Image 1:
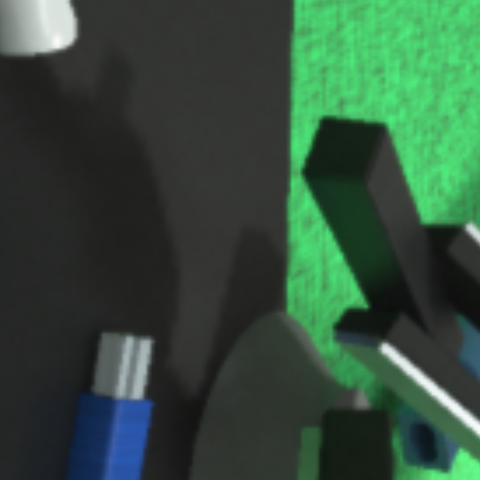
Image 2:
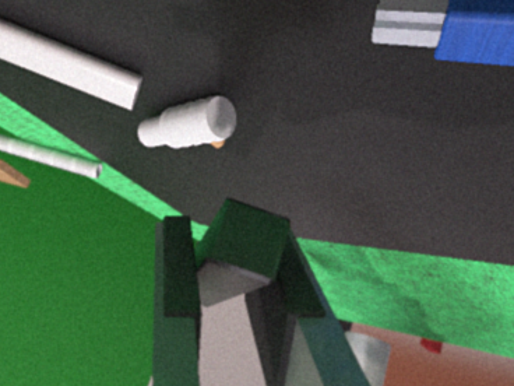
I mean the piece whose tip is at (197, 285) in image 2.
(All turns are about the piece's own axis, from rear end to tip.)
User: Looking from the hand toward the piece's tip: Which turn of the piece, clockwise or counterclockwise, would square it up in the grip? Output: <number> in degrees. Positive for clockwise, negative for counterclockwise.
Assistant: -19
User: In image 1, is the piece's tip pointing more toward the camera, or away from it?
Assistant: Toward
